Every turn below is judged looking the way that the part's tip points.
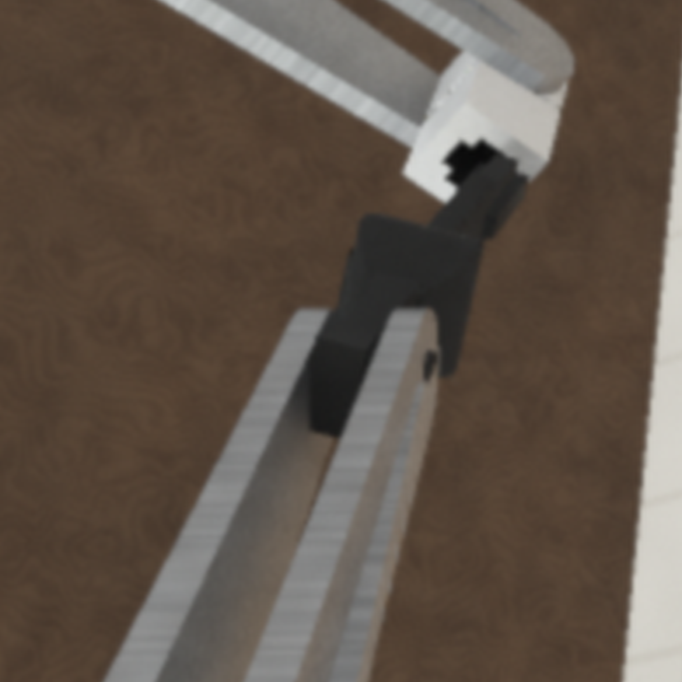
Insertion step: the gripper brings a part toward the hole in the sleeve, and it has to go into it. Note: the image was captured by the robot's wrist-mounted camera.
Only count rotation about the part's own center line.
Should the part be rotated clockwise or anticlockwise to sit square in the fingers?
Anticlockwise
